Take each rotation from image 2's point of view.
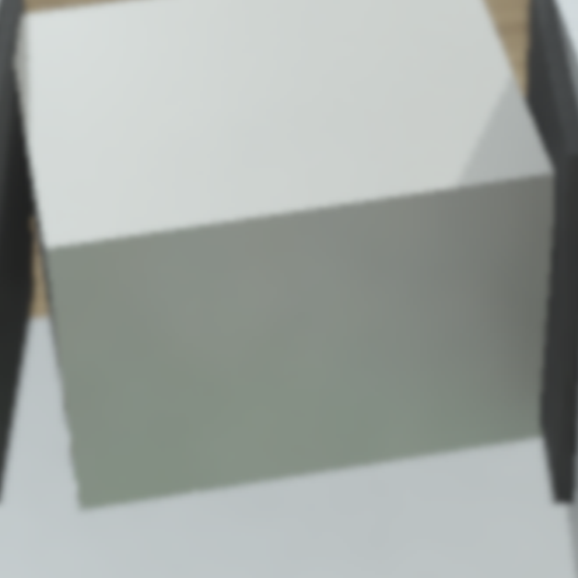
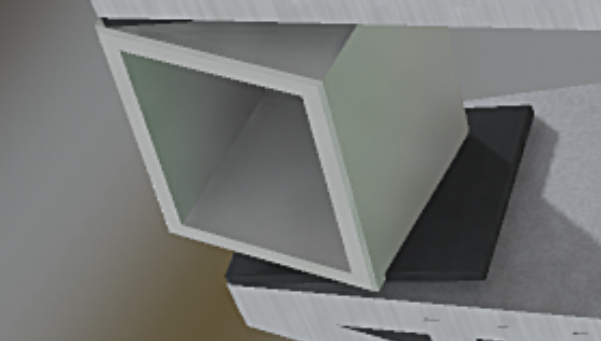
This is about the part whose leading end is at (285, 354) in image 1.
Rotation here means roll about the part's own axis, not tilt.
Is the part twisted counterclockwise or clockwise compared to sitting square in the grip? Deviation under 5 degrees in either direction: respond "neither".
Clockwise
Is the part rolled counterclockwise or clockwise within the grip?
Clockwise
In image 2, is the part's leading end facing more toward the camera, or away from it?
Toward
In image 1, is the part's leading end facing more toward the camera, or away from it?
Away
